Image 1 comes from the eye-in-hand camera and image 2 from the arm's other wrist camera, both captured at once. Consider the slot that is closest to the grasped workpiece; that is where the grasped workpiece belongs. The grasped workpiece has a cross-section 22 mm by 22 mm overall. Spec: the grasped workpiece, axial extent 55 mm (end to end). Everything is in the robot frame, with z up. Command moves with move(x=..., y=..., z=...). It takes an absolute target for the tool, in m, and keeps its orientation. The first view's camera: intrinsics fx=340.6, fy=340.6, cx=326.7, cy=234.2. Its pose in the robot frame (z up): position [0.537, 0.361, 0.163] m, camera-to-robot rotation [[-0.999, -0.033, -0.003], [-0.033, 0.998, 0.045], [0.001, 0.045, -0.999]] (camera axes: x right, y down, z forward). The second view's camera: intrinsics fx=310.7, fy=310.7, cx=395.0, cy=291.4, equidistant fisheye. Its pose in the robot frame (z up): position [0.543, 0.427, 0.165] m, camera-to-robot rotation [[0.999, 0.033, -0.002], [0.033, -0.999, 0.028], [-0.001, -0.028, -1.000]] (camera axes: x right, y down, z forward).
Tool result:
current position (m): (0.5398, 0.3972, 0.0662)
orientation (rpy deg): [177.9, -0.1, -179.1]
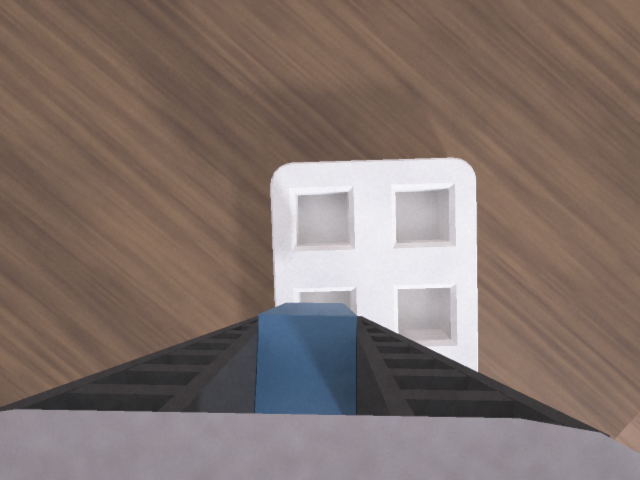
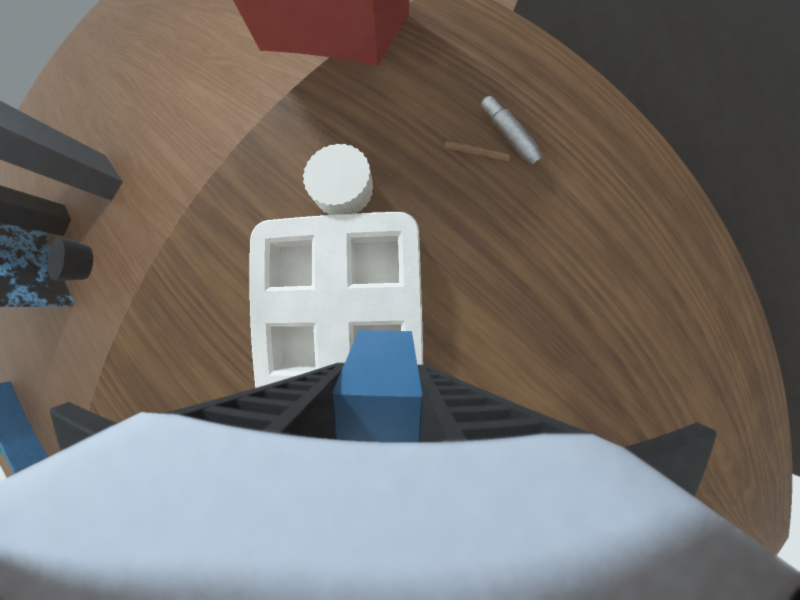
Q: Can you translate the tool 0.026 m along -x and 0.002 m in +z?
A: move(x=0.5138, y=0.3972, z=0.0682)

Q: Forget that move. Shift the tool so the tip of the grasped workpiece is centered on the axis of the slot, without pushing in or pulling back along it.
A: move(x=0.5357, y=0.3970, z=0.0662)
